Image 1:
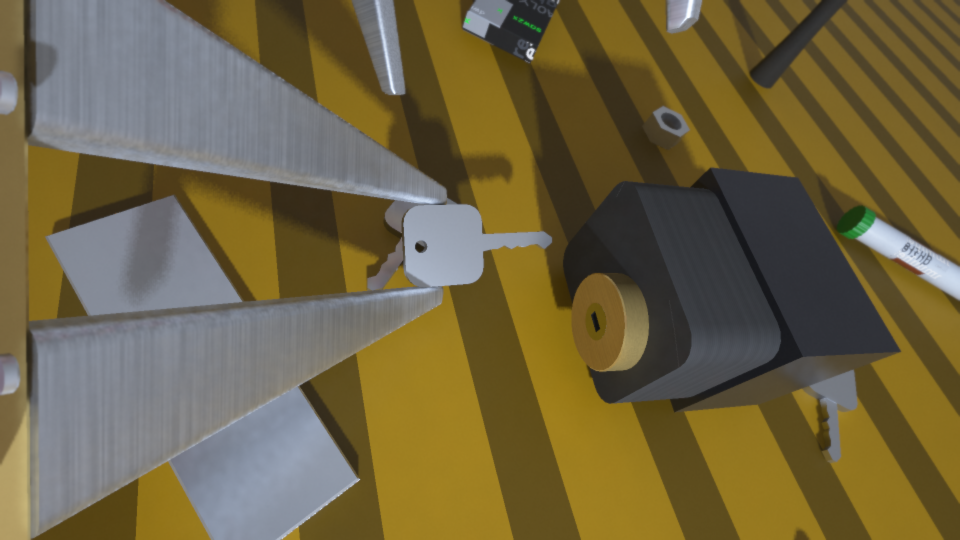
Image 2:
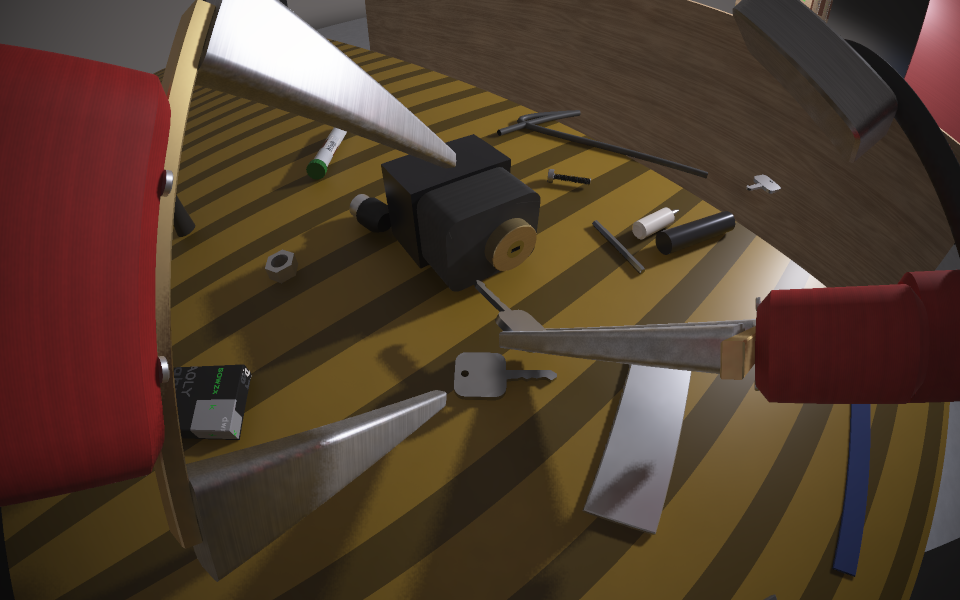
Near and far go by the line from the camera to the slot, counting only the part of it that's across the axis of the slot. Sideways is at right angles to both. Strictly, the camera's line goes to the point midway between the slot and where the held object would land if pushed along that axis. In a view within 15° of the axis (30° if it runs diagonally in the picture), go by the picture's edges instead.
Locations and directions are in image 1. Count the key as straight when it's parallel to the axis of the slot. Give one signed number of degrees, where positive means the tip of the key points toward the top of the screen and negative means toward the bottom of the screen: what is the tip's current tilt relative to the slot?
5
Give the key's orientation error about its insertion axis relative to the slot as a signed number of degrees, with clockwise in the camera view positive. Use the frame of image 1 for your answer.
34°
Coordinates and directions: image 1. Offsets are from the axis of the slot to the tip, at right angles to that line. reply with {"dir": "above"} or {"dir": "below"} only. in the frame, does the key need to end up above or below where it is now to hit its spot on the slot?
{"dir": "below"}
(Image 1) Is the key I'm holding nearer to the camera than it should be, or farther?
It's farther than it should be.
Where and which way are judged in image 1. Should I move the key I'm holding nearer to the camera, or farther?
I should move it nearer.
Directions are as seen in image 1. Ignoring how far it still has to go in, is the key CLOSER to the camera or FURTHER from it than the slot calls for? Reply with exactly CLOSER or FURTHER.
FURTHER
